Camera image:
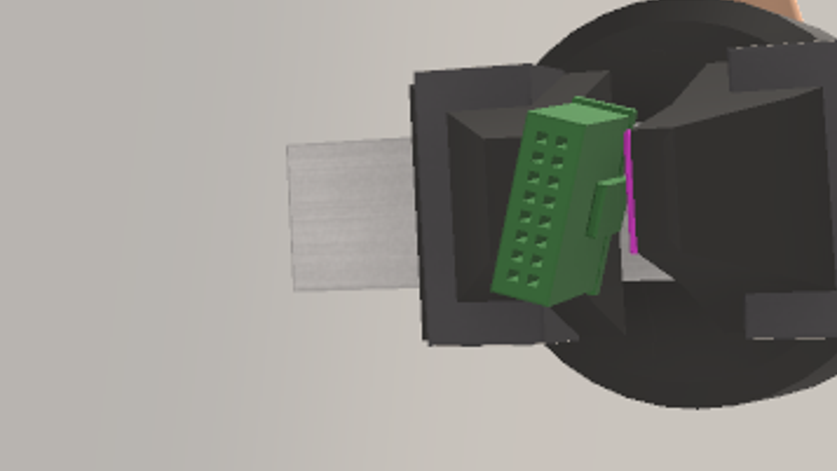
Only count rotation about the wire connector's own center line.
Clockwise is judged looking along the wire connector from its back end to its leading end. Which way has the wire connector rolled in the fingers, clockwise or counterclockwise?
Counterclockwise
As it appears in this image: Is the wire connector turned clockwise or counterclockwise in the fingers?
Clockwise
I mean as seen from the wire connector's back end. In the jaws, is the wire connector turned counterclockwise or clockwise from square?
Counterclockwise
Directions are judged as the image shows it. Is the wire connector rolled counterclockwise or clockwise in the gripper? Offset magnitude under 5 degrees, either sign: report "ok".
Clockwise
